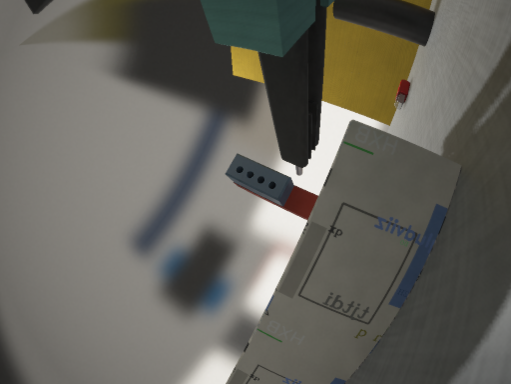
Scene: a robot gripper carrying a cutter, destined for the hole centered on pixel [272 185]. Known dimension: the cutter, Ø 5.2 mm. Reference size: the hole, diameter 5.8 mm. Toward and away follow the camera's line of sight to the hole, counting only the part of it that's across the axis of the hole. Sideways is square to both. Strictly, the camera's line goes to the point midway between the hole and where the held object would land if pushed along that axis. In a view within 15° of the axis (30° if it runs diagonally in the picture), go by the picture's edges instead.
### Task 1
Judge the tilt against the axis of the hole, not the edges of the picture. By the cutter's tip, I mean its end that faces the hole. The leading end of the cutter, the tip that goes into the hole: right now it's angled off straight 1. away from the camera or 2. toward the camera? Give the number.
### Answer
1
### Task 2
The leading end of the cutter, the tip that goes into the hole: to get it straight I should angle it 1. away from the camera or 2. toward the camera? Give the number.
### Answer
2
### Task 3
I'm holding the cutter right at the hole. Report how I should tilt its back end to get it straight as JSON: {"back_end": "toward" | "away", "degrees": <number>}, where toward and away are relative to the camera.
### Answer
{"back_end": "away", "degrees": 6.3}
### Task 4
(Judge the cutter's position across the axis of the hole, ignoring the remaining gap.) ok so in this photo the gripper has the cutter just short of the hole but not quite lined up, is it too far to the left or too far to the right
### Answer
too far to the right
